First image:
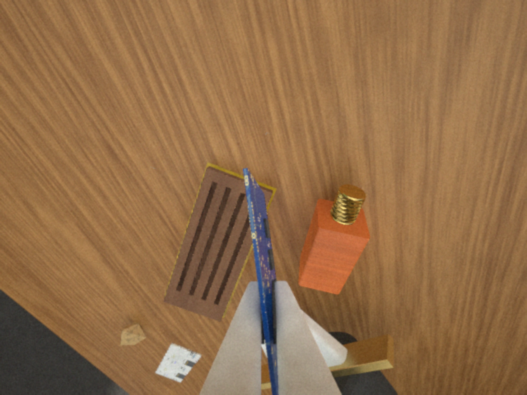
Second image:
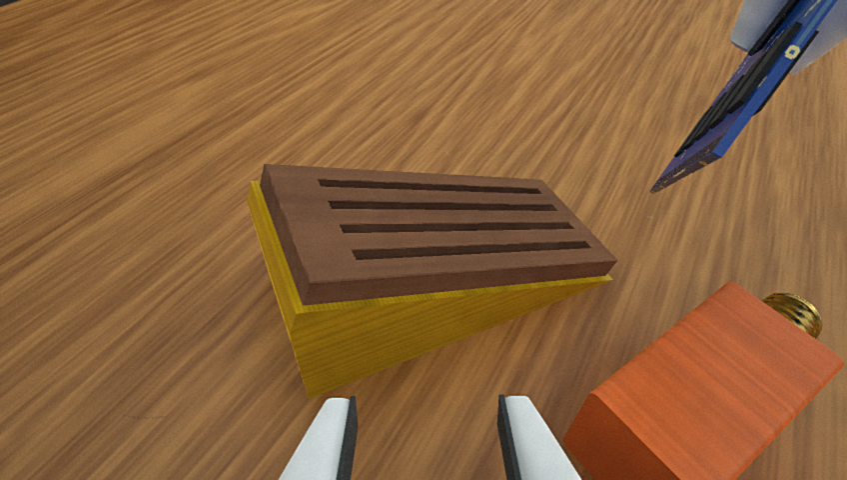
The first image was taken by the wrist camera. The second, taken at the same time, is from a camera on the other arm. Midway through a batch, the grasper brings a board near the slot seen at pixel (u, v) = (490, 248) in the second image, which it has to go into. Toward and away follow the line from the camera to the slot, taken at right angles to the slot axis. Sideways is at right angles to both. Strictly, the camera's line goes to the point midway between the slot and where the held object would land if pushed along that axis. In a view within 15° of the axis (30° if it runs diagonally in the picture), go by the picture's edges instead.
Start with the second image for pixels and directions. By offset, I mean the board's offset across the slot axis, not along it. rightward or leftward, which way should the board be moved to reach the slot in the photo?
leftward

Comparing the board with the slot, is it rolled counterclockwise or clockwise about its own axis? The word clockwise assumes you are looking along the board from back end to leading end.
counterclockwise

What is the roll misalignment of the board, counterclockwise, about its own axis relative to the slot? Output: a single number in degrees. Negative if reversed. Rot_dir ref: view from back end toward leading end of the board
+31

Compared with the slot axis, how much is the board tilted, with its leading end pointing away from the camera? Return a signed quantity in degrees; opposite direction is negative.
-25

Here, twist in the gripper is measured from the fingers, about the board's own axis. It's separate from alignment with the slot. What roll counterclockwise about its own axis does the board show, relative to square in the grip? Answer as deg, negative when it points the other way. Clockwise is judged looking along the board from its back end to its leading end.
+7

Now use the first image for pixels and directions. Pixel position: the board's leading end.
(274, 272)

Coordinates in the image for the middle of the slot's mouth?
(235, 254)

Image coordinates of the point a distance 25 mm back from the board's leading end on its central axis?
(269, 279)

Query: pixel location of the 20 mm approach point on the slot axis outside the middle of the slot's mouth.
(230, 270)

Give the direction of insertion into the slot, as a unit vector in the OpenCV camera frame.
[0.04, -0.25, 0.97]

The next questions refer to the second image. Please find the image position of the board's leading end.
(673, 180)

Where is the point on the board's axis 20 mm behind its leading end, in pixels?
(726, 106)

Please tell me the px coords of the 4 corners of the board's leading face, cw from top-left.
(649, 191), (708, 154), (718, 160), (654, 194)

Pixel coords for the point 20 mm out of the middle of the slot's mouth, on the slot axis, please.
(522, 193)

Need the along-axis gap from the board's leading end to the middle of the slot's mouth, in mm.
40.5

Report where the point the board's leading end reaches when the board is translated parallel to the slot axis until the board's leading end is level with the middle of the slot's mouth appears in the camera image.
(581, 297)

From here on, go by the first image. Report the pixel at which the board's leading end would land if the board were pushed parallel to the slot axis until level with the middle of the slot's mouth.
(274, 240)

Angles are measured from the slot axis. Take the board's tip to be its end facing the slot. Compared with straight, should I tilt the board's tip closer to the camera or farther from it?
Closer to the camera.

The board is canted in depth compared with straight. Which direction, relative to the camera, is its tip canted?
Away from the camera
